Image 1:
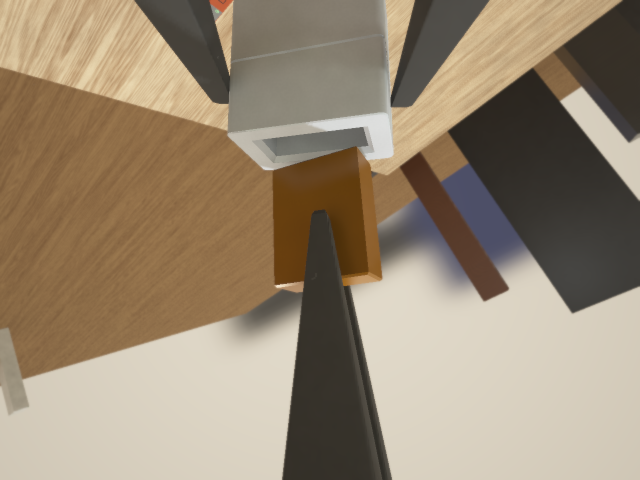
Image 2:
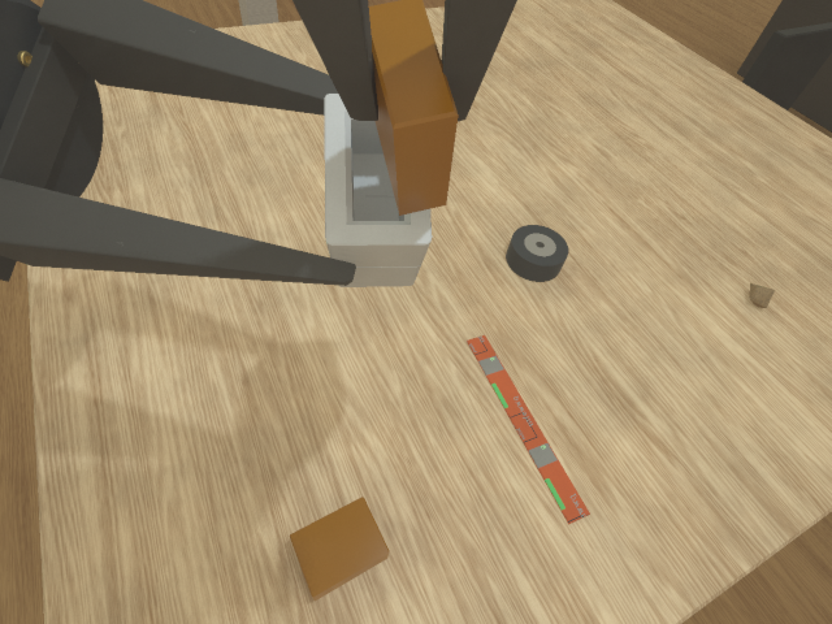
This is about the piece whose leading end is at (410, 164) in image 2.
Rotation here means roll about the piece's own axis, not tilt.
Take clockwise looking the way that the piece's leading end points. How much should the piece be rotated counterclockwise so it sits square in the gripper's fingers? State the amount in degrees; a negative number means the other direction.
-15
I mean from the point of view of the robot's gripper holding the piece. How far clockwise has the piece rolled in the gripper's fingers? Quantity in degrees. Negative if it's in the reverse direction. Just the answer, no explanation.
-15
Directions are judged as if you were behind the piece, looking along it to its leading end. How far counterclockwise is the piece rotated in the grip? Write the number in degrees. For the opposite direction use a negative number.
15
